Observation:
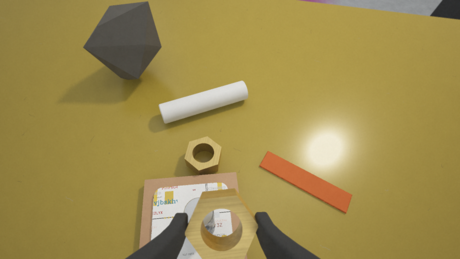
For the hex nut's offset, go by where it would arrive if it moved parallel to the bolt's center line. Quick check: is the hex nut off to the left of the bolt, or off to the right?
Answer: It's off to the right.
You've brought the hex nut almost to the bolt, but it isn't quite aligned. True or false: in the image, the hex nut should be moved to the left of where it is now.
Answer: True
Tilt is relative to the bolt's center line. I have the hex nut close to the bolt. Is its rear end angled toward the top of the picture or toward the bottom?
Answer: Bottom
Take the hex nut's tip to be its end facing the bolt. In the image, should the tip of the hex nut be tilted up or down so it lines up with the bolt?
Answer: down
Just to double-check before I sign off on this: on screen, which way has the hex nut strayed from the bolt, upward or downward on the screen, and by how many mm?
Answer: Downward, 7.1 mm
